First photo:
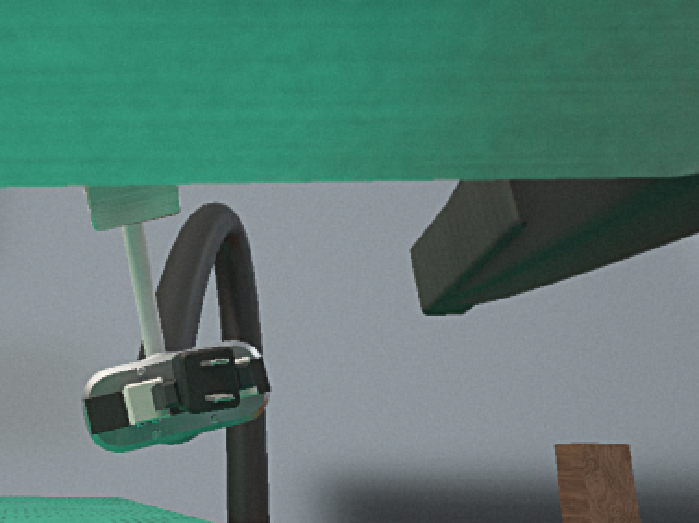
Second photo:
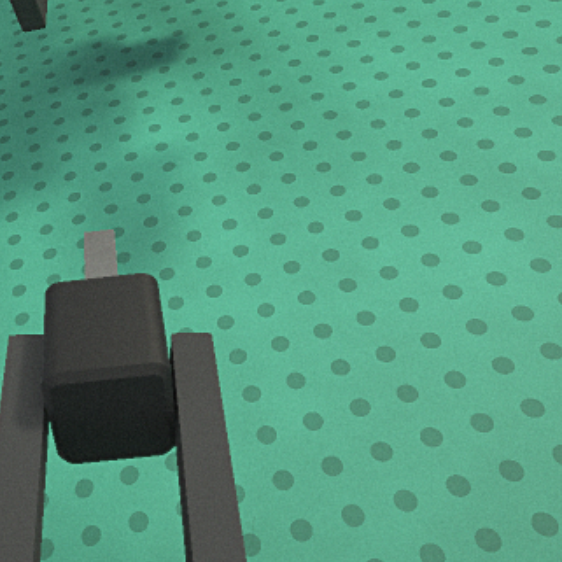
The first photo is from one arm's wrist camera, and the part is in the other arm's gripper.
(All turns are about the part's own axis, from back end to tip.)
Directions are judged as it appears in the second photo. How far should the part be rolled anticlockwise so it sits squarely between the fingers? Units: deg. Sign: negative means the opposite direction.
-6
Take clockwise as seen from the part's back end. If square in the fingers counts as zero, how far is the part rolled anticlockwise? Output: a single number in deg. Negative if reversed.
6
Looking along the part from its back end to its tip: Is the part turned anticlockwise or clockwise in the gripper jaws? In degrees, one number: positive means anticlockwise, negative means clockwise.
6
